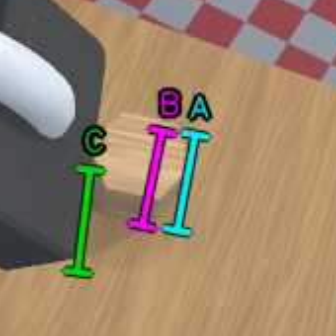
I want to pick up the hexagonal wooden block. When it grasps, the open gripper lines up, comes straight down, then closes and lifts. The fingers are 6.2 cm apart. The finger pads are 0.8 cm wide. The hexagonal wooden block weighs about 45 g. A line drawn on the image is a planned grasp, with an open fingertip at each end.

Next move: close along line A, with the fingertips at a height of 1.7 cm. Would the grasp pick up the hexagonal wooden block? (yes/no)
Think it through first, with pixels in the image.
Open fingertips: [177, 230] and [195, 134]
Way in: clear.
The fingers overlap it by 1.8 cm from their tips.
They meet a corner or a slope.
That's too steep for friction to hold.
Answer: no
